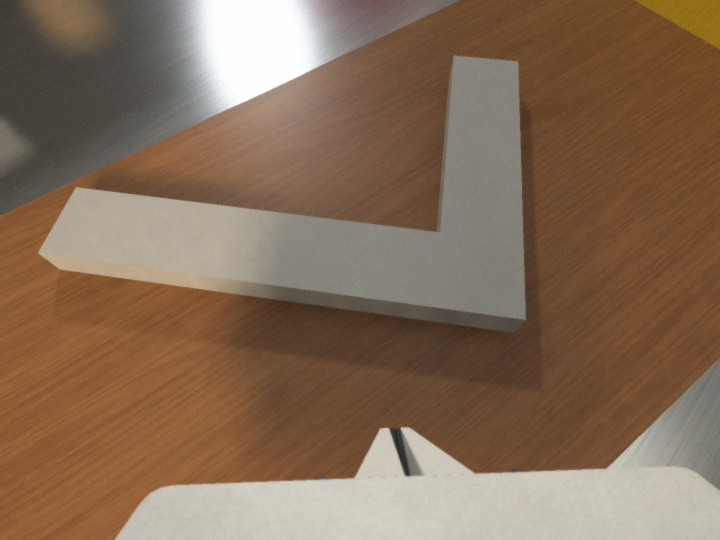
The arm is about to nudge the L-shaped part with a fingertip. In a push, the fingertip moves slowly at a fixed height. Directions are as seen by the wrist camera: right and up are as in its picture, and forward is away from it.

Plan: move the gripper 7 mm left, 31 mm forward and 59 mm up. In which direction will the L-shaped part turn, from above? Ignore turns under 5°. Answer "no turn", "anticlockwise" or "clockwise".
no turn
